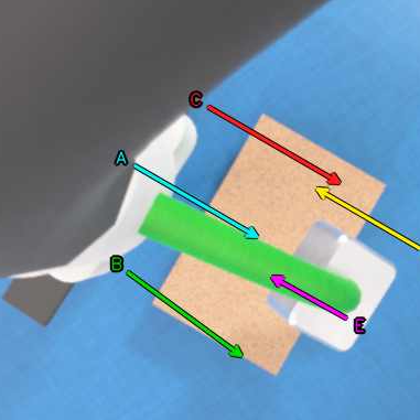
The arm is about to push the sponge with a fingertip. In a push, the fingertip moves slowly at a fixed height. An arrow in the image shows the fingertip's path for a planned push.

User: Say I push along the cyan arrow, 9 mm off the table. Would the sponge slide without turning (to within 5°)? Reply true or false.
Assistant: true

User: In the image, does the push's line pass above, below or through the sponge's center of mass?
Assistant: Through it

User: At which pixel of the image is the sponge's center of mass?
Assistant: (270, 243)
